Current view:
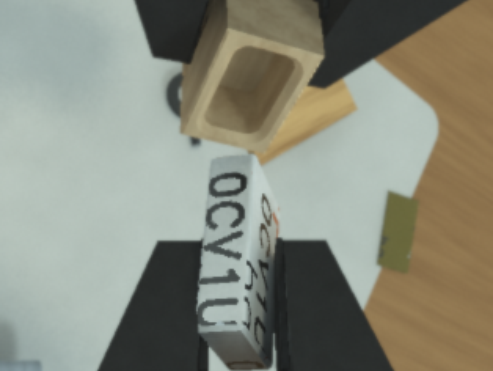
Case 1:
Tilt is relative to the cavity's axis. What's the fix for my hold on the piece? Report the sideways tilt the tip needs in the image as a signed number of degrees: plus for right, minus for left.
-4°
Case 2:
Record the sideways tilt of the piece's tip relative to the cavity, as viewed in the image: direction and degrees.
Right, 4°
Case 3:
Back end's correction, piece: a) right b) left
a
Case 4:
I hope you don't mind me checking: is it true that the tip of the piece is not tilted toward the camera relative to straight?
No
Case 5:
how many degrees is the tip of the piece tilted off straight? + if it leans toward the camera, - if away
+4°
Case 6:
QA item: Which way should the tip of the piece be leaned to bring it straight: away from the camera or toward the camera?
The tip should be leaned 4° away from the camera.
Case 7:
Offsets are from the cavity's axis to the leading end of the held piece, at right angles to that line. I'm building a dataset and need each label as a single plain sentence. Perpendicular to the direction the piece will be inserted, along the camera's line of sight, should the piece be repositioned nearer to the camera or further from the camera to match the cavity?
It should be repositioned further from the camera.
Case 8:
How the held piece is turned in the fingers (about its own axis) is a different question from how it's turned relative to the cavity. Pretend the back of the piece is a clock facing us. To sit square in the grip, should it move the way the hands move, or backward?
It should move the way the hands move, 17°.
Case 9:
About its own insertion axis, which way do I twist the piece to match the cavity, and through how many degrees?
Clockwise, through 36 degrees.
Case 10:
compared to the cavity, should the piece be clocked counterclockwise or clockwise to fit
clockwise
